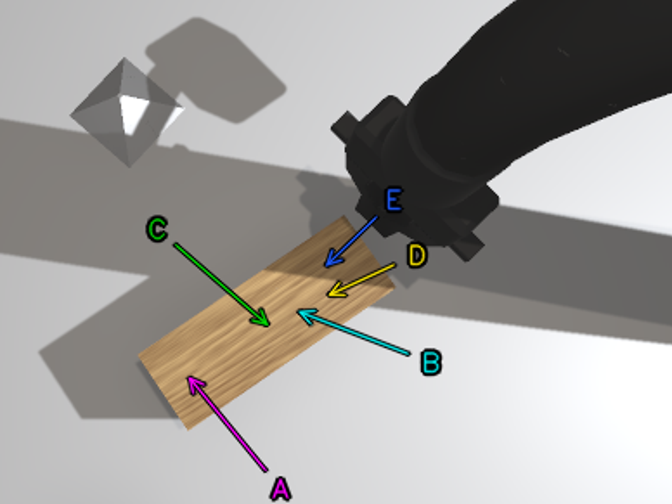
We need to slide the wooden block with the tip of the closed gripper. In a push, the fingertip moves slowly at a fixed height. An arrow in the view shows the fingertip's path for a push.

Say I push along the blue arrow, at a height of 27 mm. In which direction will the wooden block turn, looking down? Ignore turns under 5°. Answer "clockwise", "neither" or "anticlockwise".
neither
